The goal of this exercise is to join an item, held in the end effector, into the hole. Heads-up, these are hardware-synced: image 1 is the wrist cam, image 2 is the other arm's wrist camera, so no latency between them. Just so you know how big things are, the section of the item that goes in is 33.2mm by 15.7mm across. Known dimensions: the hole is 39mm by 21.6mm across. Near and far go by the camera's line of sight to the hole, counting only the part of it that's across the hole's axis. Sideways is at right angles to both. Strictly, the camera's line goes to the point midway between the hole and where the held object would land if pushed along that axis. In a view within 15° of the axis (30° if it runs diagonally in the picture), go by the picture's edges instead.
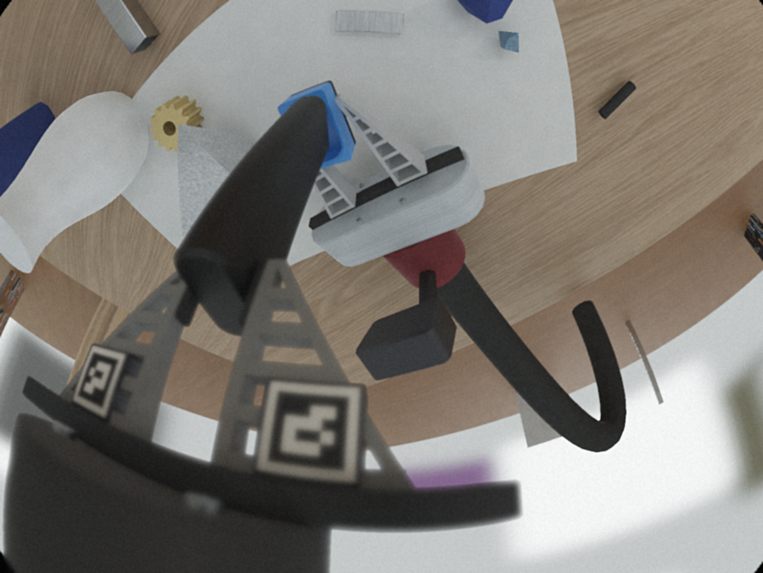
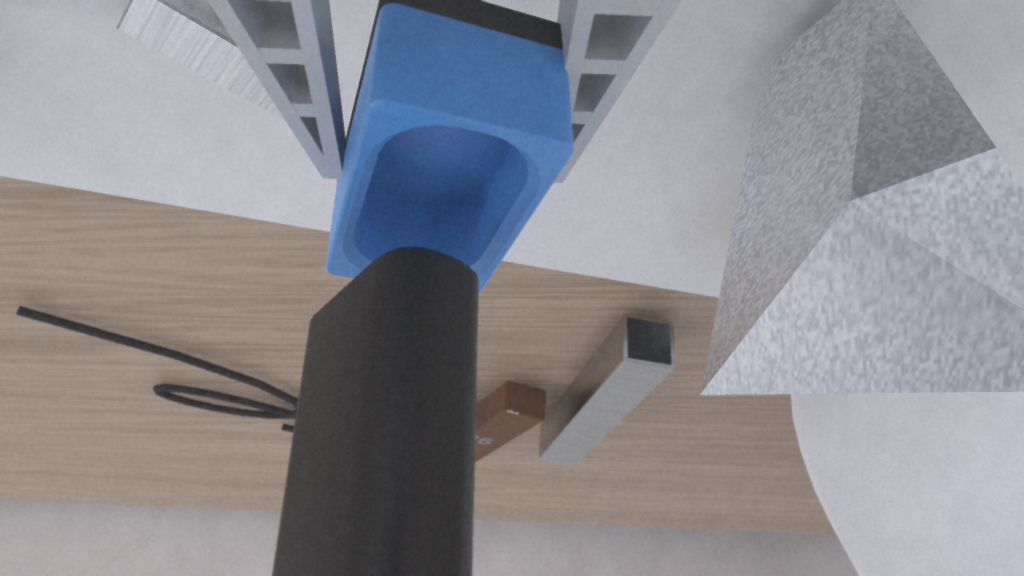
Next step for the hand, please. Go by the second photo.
Roll the item 17° counterclockwise, as seen from its back end. Move the item 5.9 mm right and 6.1 mm closer to the camera. Then slide it straight in.
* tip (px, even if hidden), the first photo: (312, 125)
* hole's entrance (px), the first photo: (314, 133)
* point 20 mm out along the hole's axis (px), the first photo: (305, 147)
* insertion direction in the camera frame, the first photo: [0.03, -0.77, 0.63]
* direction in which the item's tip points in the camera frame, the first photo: [0.02, -0.77, 0.63]
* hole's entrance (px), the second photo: (434, 219)
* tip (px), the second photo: (390, 297)
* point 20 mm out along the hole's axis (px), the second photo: (428, 338)
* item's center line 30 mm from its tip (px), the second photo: (372, 497)
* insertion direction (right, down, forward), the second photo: [-0.01, -0.87, 0.49]
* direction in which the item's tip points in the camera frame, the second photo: [0.00, -0.87, 0.49]
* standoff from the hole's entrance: 10.7 mm
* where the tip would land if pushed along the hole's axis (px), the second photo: (395, 238)
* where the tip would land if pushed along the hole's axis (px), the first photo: (317, 119)
